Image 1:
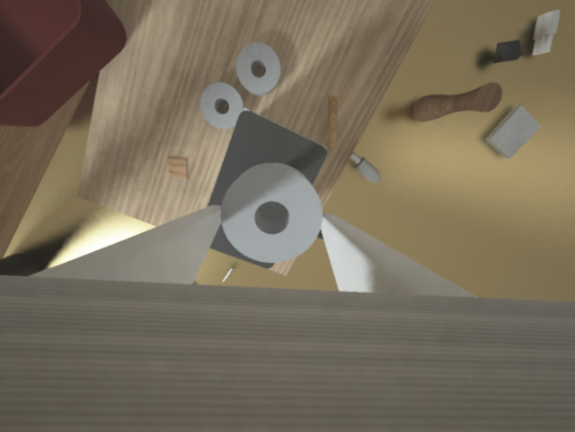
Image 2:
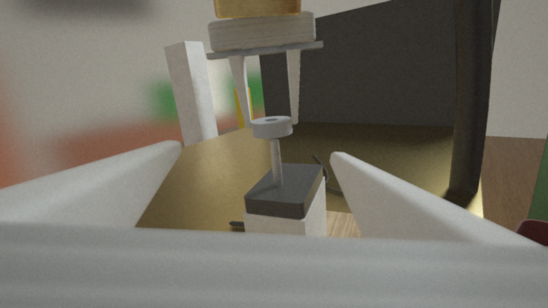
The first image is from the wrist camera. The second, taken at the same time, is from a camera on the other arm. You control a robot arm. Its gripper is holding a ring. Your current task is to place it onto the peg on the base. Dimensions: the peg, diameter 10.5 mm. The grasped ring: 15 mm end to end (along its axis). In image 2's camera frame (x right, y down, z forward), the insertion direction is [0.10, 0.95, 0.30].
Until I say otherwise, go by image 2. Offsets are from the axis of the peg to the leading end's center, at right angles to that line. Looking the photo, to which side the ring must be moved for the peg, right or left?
Right
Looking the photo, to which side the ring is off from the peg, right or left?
Left
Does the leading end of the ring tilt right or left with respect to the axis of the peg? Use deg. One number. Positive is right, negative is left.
0
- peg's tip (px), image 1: (271, 203)
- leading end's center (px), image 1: (272, 207)
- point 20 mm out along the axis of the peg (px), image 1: (270, 215)
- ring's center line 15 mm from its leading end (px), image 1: (272, 217)
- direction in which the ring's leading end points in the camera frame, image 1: [-0.04, -0.33, 0.94]
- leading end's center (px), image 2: (272, 133)
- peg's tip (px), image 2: (274, 140)
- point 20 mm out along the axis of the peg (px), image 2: (272, 122)
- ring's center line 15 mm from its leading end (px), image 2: (271, 120)
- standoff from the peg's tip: 8.0 mm
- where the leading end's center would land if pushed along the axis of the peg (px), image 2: (273, 140)
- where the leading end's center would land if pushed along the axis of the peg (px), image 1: (273, 203)
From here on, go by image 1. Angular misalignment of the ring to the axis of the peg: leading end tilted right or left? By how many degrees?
0 deg
